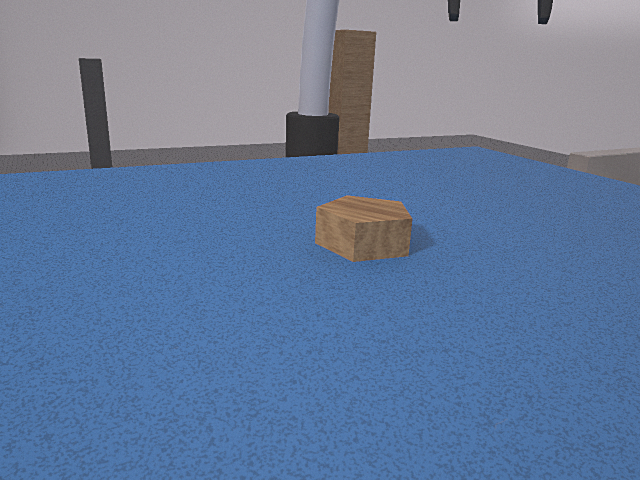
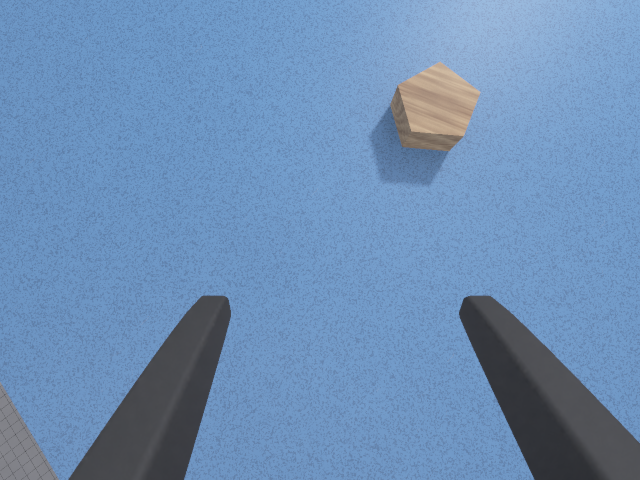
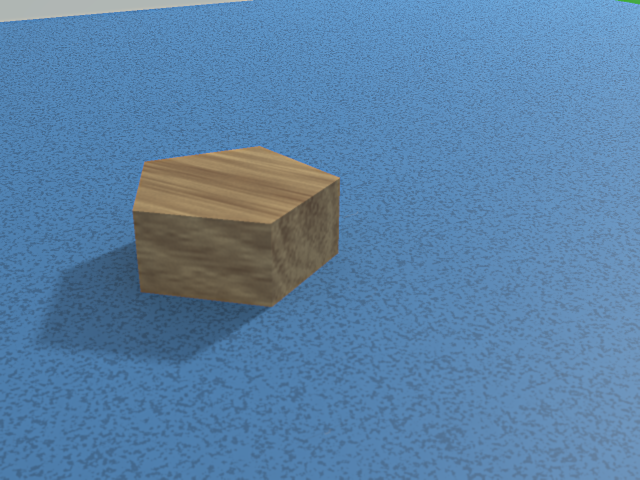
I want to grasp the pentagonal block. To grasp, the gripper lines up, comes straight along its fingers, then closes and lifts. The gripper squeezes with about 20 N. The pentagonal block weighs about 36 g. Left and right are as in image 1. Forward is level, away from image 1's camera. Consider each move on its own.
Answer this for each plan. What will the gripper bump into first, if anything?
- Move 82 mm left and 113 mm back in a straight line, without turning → Nothing
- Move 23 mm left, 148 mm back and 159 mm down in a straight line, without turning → The table
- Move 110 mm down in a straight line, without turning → Nothing
